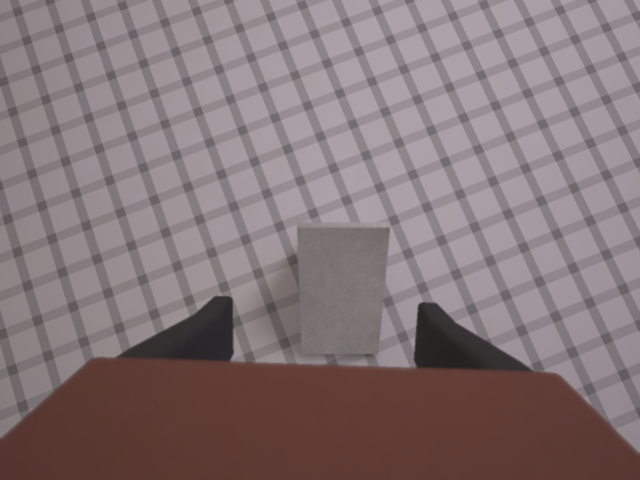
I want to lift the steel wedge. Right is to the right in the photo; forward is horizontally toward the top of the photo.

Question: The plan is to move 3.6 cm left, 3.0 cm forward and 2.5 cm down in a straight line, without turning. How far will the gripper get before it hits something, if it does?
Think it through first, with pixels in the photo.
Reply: Path of the gripper's tip: (324, 330) to (237, 252)
Height above the table: 5.9 cm to 3.4 cm
After 4.3 cm, a finger hits the steel wedge at (335, 240).
Answer: About 4.3 cm
